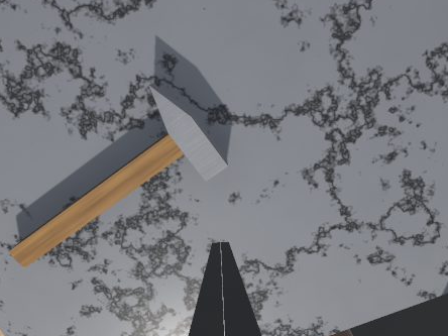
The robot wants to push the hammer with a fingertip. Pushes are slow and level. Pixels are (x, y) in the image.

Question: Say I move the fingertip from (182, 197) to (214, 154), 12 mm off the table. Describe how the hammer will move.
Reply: It slides, and turns counterclockwise by about 25° (seen from above).
